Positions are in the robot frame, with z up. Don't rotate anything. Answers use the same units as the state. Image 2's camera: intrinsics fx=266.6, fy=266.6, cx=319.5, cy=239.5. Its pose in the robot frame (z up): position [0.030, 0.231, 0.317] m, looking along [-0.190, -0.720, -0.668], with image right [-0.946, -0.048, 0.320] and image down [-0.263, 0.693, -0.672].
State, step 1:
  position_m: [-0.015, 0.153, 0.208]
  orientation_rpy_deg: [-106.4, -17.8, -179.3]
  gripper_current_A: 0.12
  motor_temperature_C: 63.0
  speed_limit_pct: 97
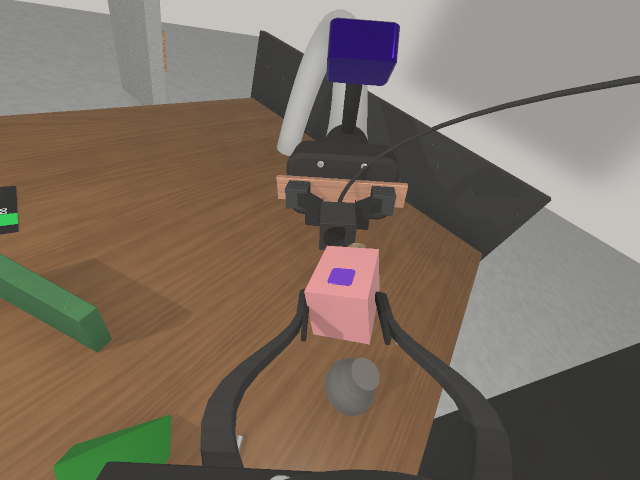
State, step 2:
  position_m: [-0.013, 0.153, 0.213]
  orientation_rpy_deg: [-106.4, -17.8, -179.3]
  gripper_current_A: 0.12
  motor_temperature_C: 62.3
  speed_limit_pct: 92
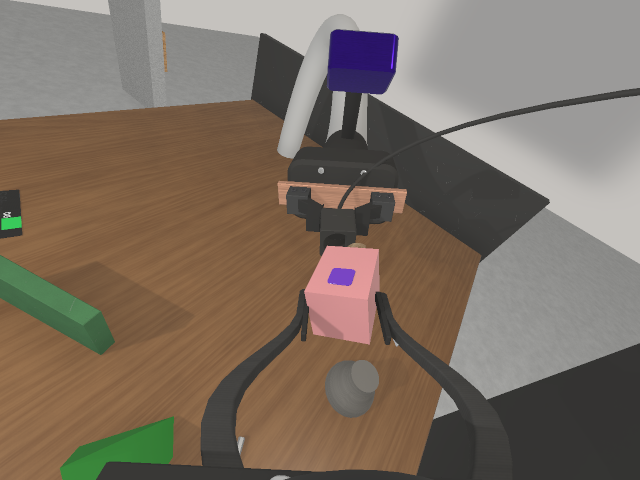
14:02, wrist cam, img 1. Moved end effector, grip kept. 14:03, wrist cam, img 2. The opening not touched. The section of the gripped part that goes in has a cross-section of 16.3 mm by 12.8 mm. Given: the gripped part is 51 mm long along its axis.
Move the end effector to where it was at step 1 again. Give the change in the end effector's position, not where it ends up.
[-0.002, 0.000, -0.005]

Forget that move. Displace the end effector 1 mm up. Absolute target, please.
[-0.013, 0.153, 0.214]
